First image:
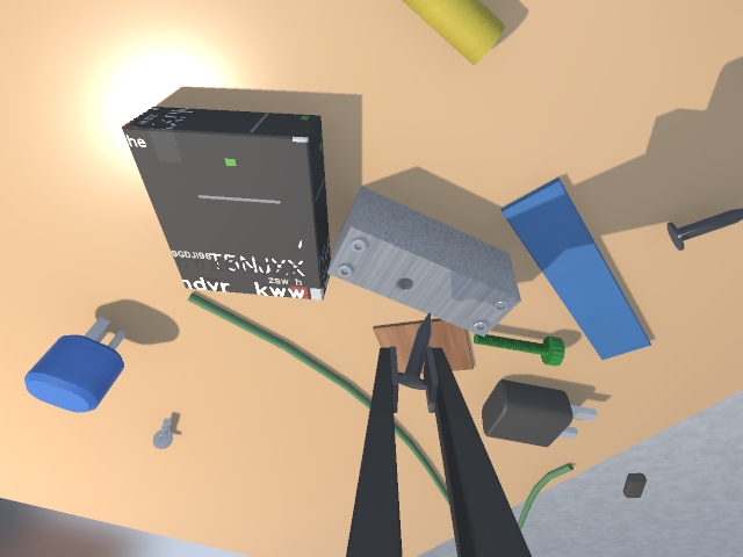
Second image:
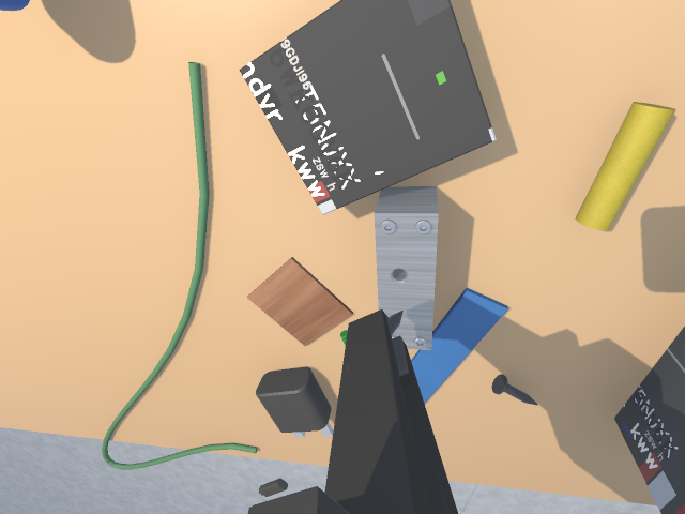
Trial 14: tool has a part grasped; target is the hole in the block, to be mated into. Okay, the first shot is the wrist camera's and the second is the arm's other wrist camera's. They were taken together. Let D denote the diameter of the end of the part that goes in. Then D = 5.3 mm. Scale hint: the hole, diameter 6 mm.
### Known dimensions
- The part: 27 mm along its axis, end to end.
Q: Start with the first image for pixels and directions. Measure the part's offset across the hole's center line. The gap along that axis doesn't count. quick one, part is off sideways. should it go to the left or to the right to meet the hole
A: to the left
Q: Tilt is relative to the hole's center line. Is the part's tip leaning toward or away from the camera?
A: It's leaning toward the camera.
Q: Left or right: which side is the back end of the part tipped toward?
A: Left
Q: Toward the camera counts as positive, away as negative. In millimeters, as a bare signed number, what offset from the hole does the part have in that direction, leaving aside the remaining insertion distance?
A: -2.6
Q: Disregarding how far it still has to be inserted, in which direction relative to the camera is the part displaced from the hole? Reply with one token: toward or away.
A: away
